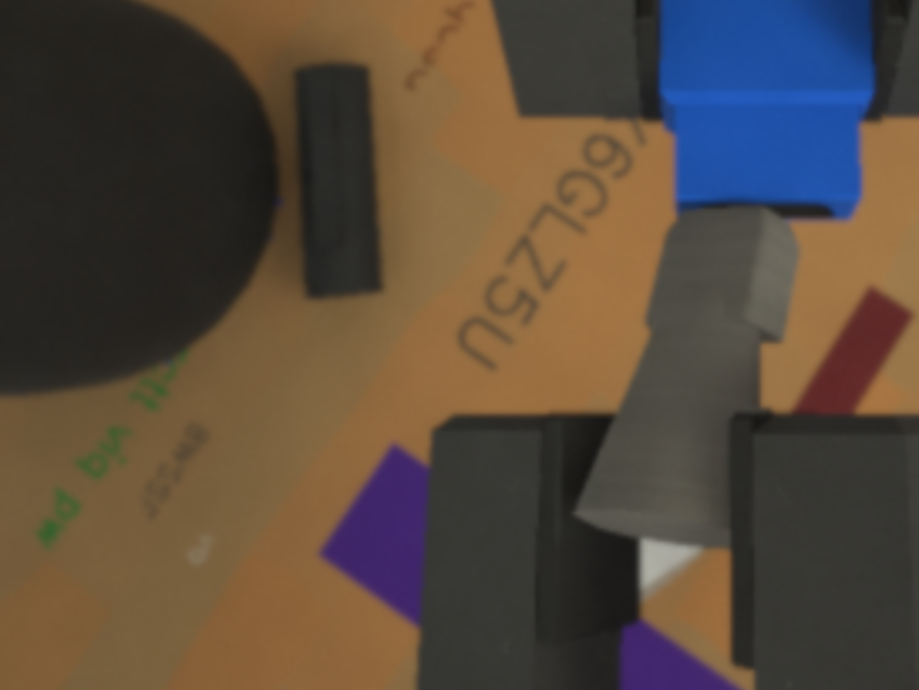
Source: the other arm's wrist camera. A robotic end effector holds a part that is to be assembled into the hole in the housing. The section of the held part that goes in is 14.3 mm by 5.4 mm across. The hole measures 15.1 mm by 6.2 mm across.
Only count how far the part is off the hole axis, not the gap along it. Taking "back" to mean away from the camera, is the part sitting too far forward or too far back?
too far forward

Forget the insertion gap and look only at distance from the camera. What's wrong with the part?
Too close to the camera.

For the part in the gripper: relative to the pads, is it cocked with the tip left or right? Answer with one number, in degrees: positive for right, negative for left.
3

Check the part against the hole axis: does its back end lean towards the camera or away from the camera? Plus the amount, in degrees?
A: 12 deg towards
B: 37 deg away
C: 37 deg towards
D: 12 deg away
A

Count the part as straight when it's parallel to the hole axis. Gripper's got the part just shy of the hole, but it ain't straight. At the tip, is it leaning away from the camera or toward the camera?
Away

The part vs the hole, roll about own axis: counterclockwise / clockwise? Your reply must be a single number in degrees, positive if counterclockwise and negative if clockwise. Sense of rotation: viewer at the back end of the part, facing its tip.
31

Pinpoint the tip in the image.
[731, 218]

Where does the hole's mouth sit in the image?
[765, 211]

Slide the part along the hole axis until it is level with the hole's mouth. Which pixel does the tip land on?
[731, 203]
